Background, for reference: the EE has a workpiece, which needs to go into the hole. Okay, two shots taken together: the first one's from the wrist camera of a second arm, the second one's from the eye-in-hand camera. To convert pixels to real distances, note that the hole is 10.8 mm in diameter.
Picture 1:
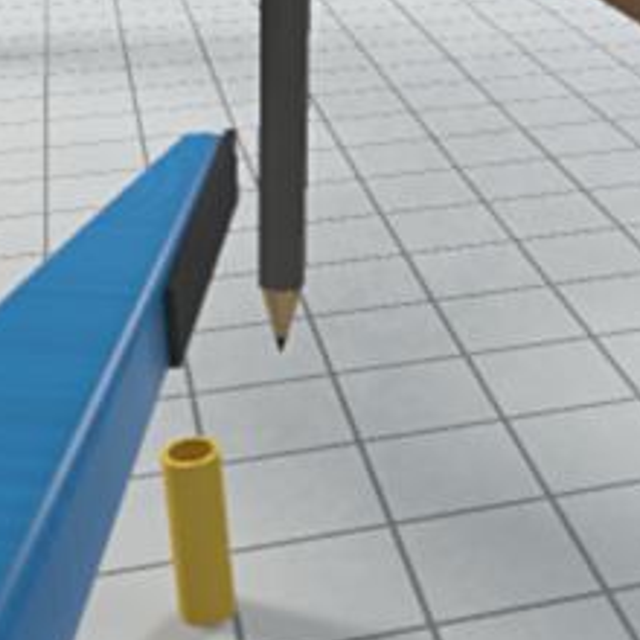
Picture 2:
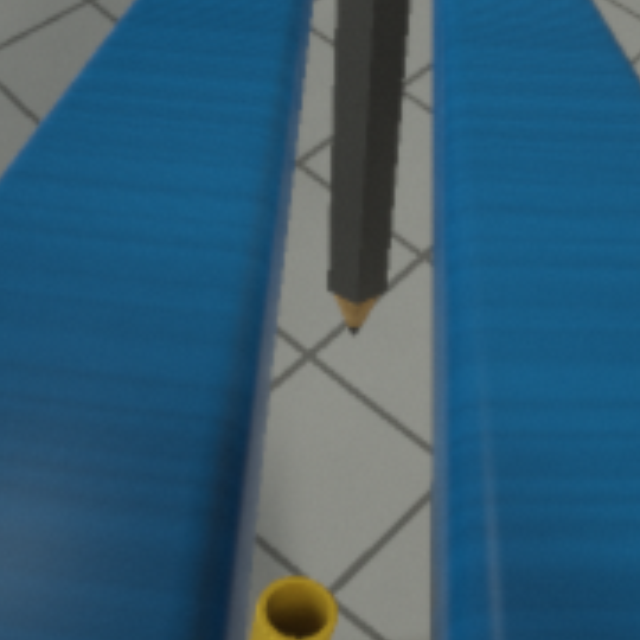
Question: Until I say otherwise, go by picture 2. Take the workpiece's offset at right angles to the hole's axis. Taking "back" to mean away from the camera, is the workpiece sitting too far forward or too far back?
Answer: too far back
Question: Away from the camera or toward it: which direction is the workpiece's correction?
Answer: Toward the camera.
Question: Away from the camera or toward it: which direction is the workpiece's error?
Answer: Away from the camera.
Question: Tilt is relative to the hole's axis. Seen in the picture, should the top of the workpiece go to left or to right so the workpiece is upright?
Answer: right
